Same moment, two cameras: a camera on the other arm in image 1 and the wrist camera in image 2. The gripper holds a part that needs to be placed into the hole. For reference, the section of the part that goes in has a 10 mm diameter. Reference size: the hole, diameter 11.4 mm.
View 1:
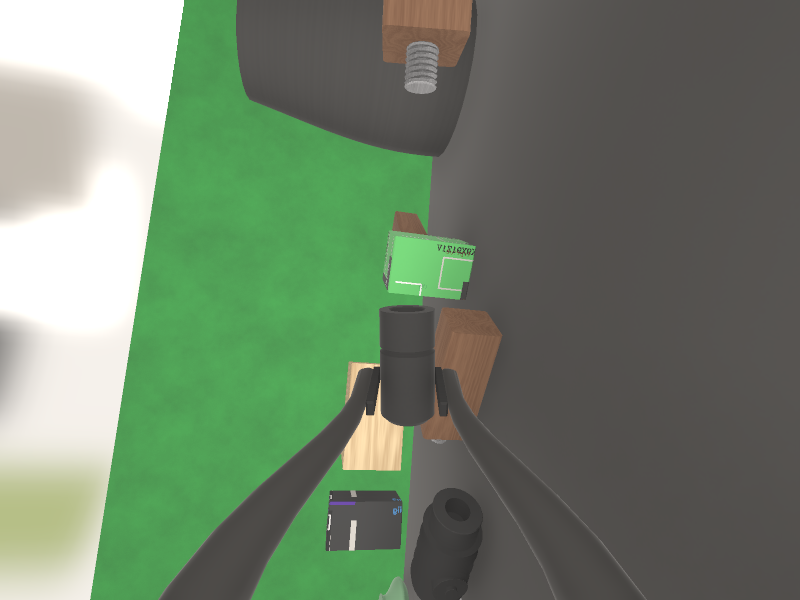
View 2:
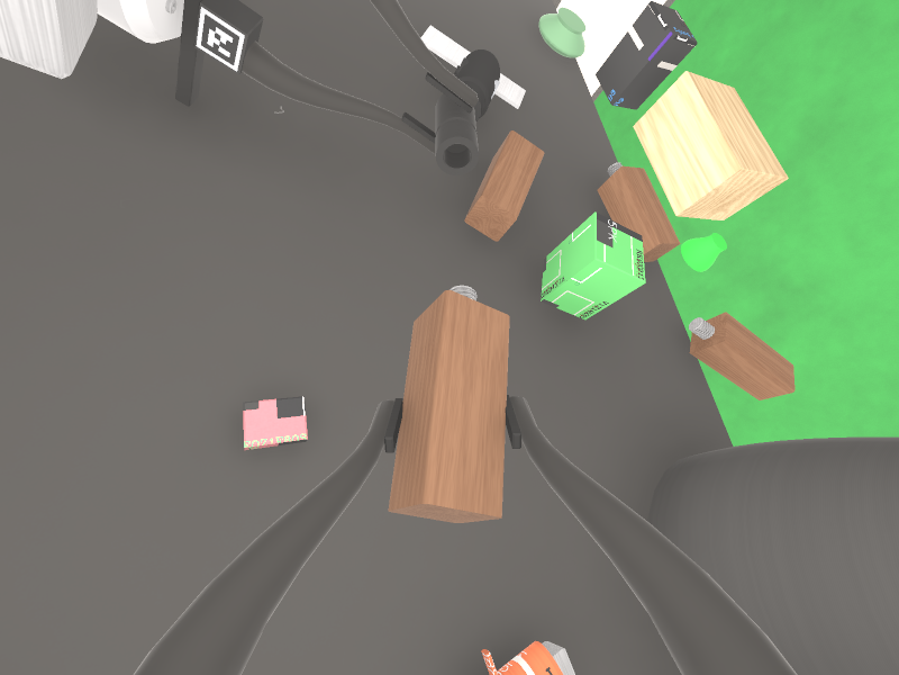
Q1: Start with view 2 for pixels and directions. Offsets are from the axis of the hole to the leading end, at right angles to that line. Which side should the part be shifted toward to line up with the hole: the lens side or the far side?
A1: the lens side
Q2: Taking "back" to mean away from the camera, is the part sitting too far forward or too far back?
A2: too far back
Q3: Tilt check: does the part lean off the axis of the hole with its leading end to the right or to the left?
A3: right
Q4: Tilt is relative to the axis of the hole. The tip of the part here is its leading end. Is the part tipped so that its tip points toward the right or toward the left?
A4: Its tip points toward the right.
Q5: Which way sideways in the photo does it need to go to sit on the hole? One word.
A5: right
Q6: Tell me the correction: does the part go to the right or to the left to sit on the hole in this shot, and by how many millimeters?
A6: To the right, 0.7 millimeters
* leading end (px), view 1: x=420, y=88
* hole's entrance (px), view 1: x=407, y=308
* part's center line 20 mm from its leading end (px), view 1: x=424, y=13
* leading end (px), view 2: x=462, y=293
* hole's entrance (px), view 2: x=457, y=157
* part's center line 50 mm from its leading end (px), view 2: x=449, y=437
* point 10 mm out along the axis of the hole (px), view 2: x=458, y=172
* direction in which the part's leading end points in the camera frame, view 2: [0.09, -0.85, 0.51]
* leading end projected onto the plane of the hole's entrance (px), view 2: x=456, y=167
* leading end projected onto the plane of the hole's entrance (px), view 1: x=420, y=307
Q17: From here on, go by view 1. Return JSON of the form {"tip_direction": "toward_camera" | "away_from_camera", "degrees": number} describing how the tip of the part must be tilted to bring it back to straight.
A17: {"tip_direction": "toward_camera", "degrees": 5}
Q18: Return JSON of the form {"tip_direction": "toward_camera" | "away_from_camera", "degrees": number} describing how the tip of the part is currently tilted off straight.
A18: {"tip_direction": "away_from_camera", "degrees": 5}
